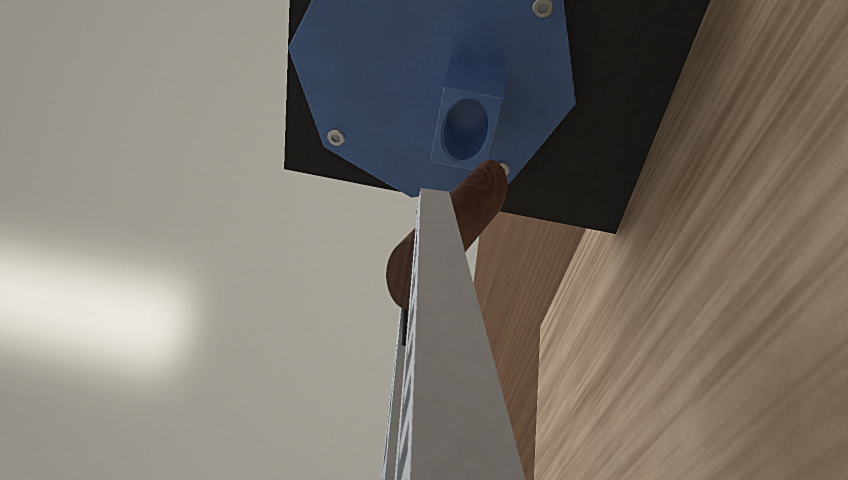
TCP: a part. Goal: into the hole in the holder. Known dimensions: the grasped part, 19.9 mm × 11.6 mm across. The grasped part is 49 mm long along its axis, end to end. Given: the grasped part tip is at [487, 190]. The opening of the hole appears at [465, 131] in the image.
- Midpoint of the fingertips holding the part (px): [424, 246]
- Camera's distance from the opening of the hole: 22.4 cm
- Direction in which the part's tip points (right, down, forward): [0.45, -0.46, 0.77]
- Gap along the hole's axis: 36 mm
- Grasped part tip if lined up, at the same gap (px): [457, 187]
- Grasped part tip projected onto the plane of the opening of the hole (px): [491, 133]
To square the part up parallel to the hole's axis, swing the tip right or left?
Left
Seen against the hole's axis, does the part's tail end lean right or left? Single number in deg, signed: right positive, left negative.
-19.9
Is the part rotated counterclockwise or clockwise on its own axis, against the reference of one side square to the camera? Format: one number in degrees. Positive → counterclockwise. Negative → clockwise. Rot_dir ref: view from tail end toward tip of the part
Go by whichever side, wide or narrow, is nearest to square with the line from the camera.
24.4
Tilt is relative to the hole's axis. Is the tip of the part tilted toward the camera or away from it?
away
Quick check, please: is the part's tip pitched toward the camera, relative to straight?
No
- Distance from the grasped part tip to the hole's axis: 9 mm
